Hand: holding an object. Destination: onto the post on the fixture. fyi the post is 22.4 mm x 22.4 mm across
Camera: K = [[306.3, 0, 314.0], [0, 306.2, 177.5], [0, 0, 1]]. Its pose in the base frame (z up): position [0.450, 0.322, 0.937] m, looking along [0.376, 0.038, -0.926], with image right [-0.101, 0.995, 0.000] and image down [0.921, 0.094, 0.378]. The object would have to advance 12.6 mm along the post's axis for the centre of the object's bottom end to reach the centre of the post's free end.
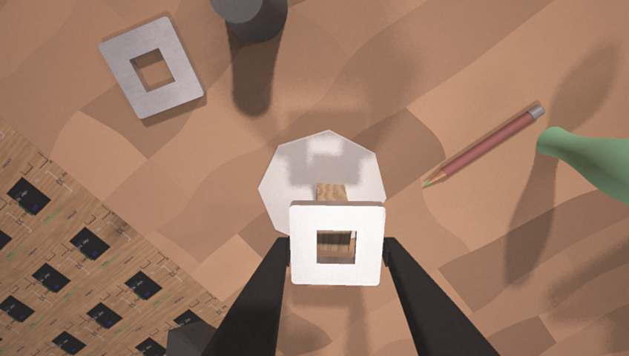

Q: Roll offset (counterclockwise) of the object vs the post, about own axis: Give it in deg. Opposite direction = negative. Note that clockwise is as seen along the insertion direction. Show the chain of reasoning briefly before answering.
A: Across its leading end, its midline runs from (291, 239) to (380, 241)
Matched to the post, that would run from (291, 236) to (379, 244)
So it's rolled about 5° counterclockwise
Answer: 5
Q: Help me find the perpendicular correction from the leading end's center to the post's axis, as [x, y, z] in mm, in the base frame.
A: [5.3, 0.1, 0.0]
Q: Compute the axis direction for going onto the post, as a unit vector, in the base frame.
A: [0.00, 0.00, -1.00]
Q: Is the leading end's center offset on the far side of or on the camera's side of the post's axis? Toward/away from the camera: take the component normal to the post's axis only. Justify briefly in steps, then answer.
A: Leading end at (335, 240), post at (333, 236)
Gap along the axis ≈ 12.6 mm
Pushed straight on, it lands at (334, 229)
Its miss has a component of 6.9 px towards the camera
Scale that way ≈ 1.33 px/mm
Offset = 6.9 / 1.33 = 5.2 mm
Answer: camera's side
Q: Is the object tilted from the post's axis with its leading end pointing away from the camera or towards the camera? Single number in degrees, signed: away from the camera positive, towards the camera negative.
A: 2
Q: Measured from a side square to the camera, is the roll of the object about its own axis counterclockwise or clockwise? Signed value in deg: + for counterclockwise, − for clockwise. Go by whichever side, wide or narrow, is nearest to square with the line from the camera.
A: -4
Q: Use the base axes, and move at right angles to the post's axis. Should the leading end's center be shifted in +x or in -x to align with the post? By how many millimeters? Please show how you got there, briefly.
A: Move right ≈ -1.0 mm, along [-0.22, 0.98, 0.00]
Move away from the camera ≈ 5.2 mm, along [0.98, 0.22, 0.00]
x: -1.0 × -0.22 + 5.2 × 0.98 = 5.3 mm
Answer: 5.3 mm +x
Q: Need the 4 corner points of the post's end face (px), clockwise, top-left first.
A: (317, 220), (353, 222), (348, 252), (314, 249)
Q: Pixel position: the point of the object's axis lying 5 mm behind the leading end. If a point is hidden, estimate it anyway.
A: (336, 245)
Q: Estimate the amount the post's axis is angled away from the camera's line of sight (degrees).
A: 33
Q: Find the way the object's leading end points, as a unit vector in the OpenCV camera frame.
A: [0.03, -0.36, 0.93]
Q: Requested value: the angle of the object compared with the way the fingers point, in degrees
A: 2
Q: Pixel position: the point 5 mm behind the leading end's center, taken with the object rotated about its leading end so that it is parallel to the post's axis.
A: (336, 245)
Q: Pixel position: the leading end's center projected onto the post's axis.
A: (334, 247)
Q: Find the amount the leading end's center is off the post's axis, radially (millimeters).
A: 5.3
